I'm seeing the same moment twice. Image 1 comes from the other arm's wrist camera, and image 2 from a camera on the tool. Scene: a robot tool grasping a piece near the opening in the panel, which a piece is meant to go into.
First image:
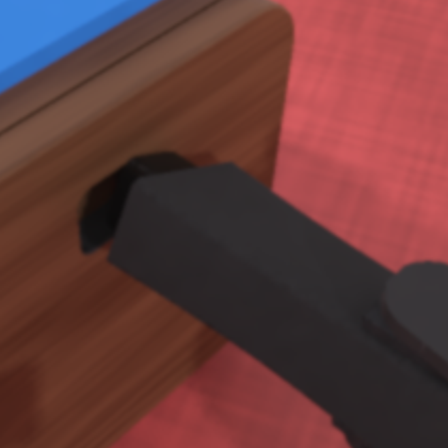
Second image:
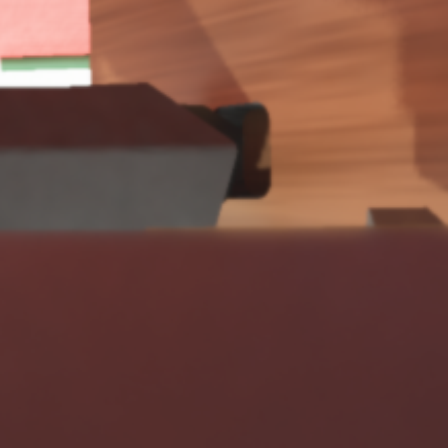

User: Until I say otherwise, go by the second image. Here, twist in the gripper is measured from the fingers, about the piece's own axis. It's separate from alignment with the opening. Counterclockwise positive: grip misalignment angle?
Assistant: -27°
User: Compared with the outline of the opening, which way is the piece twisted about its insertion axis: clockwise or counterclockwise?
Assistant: It's twisted clockwise.
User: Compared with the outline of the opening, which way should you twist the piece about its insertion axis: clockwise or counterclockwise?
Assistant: Twist it counterclockwise.
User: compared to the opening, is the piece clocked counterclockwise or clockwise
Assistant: clockwise
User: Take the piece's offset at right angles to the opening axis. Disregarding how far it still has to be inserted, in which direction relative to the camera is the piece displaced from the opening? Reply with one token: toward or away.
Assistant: away
